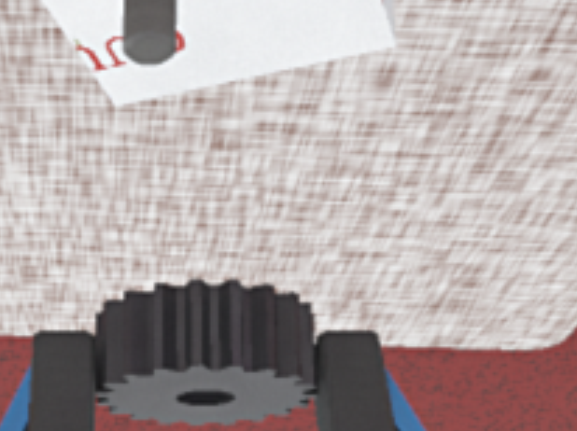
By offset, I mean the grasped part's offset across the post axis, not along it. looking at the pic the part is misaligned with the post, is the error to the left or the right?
to the right
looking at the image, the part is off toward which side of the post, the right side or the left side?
the right side
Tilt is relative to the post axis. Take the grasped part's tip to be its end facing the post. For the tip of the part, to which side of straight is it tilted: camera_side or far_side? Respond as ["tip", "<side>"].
["tip", "camera_side"]
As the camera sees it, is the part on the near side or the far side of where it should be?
the far side
